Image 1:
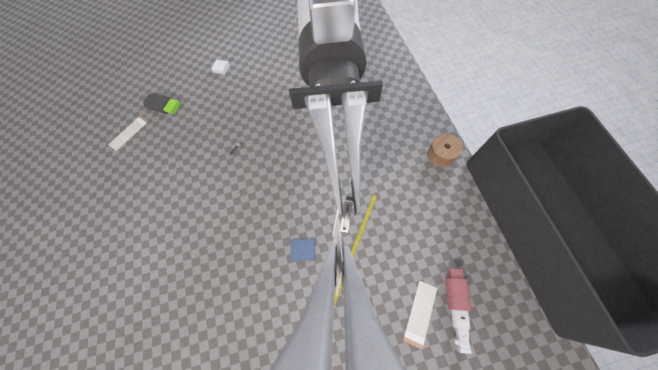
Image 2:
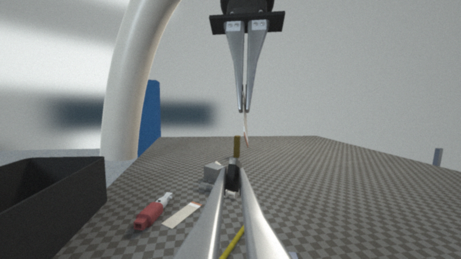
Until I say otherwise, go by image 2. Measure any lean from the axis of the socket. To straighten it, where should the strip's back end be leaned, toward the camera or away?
It should be leaned toward the camera.
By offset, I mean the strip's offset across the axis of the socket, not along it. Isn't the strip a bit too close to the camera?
Yes
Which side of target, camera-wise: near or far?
Near.
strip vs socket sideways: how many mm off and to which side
6 mm, right
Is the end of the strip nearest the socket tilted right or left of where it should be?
right
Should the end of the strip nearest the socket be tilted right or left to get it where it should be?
left
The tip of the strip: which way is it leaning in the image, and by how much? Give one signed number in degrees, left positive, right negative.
-7°
